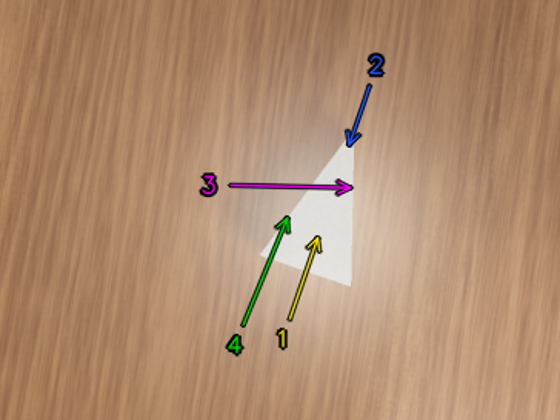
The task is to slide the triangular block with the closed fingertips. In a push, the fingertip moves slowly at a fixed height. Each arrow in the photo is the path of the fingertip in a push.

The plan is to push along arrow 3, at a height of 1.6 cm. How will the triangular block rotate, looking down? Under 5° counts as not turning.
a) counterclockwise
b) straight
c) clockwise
c
